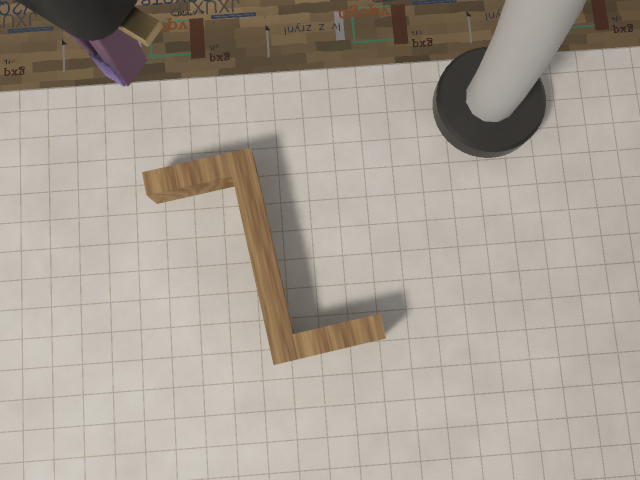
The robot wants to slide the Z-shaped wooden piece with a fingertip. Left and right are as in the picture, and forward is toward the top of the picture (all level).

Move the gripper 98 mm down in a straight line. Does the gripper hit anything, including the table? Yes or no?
No
